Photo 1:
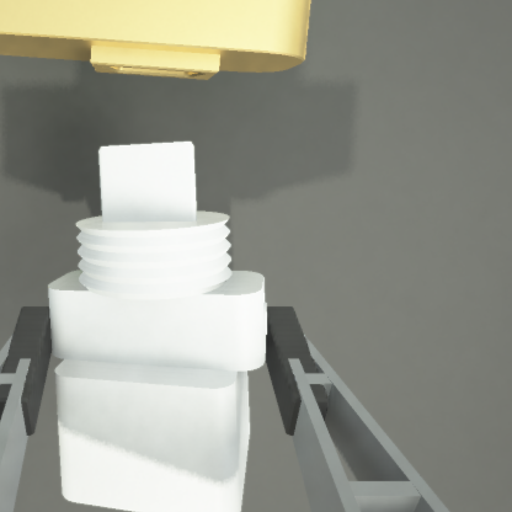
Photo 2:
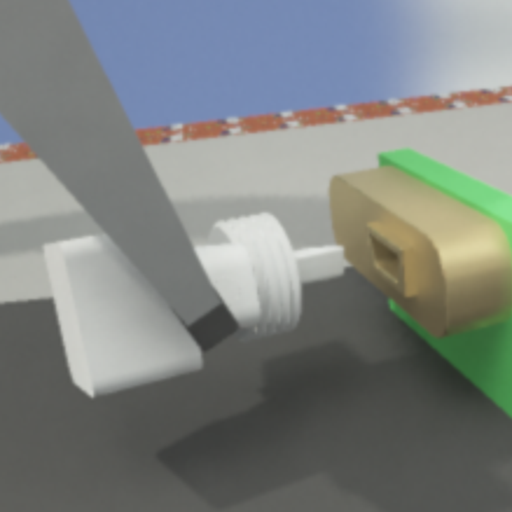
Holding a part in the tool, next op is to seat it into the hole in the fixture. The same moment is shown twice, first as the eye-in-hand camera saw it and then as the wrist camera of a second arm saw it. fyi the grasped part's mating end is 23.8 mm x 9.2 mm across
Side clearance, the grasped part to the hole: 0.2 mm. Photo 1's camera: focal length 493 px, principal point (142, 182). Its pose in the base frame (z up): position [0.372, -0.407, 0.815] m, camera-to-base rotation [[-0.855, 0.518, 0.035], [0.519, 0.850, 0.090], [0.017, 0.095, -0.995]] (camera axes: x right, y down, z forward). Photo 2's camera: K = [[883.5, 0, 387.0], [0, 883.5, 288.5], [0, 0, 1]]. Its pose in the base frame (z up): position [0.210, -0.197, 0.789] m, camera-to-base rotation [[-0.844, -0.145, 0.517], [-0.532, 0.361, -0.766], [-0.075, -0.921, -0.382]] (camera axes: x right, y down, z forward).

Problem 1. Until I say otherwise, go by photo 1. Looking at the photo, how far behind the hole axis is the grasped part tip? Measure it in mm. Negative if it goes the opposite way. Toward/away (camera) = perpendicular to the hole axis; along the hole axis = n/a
-3
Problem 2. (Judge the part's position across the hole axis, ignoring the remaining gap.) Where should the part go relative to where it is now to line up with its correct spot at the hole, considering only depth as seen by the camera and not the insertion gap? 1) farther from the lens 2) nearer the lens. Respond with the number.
1
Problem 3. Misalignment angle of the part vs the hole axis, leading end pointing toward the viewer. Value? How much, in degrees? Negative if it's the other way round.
-2
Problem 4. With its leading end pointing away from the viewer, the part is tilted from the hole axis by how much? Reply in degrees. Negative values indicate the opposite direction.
2
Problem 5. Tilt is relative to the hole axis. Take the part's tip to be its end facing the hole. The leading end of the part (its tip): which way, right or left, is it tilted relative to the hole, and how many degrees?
Left, 7°
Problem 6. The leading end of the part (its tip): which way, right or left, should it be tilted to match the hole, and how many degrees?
Right, 7°
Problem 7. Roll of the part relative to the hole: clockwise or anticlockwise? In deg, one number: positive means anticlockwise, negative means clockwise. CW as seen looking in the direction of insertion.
17
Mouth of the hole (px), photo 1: (153, 72)
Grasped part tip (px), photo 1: (148, 144)
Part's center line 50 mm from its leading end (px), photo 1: (158, 340)
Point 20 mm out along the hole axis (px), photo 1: (148, 151)
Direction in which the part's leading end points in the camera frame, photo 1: [-0.05, -1.00, -0.05]
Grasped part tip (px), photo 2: (330, 260)
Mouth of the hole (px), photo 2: (384, 259)
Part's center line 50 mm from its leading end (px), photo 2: (175, 294)
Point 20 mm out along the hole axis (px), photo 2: (326, 271)
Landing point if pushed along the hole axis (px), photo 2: (383, 249)
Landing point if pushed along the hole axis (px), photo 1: (153, 70)
